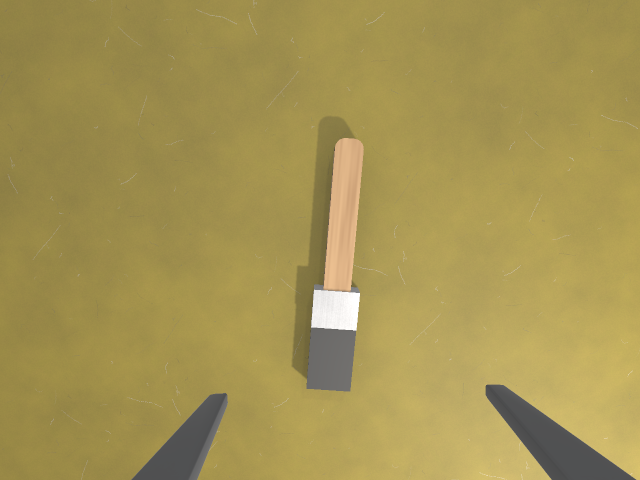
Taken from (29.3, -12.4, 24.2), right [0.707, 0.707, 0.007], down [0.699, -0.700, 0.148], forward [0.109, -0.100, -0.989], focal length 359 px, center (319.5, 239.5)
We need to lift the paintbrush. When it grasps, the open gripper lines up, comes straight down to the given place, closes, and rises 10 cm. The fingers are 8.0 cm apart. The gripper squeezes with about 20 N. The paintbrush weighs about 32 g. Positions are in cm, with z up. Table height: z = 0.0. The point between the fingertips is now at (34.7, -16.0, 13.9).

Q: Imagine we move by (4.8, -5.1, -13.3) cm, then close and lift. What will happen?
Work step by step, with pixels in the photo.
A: Open fingertips: (275, 380) and (389, 376)
Their height above the table: 0.6 cm
Way in: clear.
The fingers overlap it by 0.6 cm from their tips.
Width at the pads: 3.0 cm
Once gripped, the pads press on it about 5° from head-on.
Weight: about 32 g
Center of mass: (337, 282), 7.0 cm horizontally from the middle of where it's gripped
The pads can hold that.
Answer: It's held firmly, and lifts cleanly.

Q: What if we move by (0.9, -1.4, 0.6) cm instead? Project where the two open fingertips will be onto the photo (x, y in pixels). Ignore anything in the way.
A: (211, 461) and (479, 452)

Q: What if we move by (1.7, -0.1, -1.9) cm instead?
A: (272, 400) and (490, 392)
